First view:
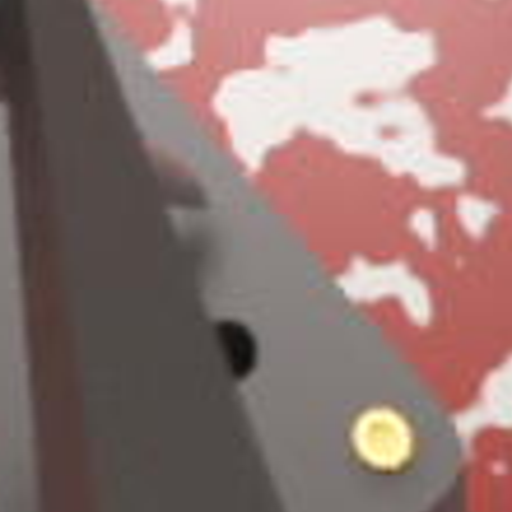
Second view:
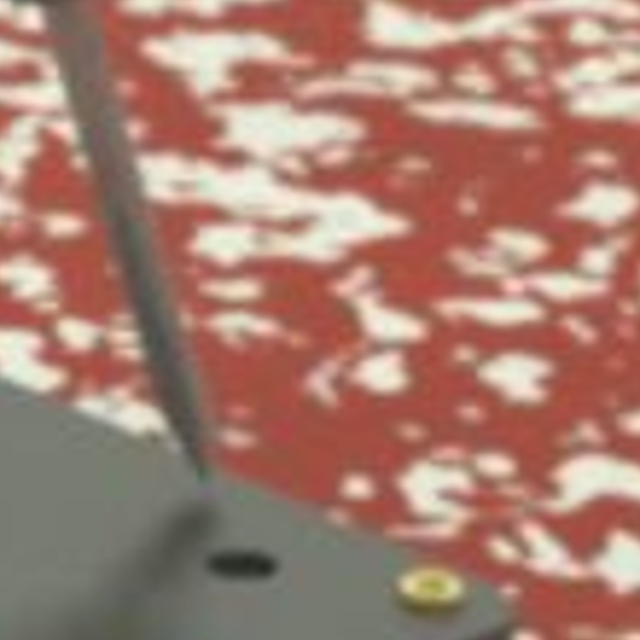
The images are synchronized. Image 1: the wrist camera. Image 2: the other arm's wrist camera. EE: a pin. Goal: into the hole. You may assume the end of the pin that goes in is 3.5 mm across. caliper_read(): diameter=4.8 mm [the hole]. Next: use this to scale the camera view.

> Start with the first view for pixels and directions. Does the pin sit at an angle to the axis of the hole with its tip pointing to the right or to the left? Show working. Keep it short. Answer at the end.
Tip at (206, 205)
10 mm back along its center line: (155, 169)
If it were straight, that would be at (191, 163)
The difference has a component of 35.2 px to the left
At about 12.18 px/mm, that's 35.2 / 12.18 = 2.9 mm
Its rear end leans asin(2.9 / 10) = 17° that way, so its tip points to the right
=> Right
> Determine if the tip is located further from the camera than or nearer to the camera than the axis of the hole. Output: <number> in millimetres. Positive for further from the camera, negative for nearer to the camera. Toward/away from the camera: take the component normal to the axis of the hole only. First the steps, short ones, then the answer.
The first view: tip at (206, 205), hole at (227, 350)
The second view: tip at (206, 480), hole at (242, 564)
Let g be the gap along the axis, d the offset away from the first view's camera, and s the offset to the right in the first view
s ≈ 2.7 mm
In the first view it looks 11.1 mm out along the axis: 0.28 g + 0.96 d - 0.03 s = 11.1
In the second view it looks 5.8 mm out along the axis: 0.91 g + 0.37 d + 0.19 s = 5.8
Solving: g = 1.2 mm, d = 11.3 mm
=> 11.3
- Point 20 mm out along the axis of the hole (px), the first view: (195, 272)
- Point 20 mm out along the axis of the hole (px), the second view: (255, 288)
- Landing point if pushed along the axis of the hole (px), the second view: (205, 496)
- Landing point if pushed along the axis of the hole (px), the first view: (208, 210)
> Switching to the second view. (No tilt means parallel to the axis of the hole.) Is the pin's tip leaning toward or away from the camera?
It's leaning away from the camera.
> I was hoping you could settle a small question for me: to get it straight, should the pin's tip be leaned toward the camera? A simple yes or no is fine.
Yes
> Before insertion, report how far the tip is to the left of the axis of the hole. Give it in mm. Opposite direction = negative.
2.8
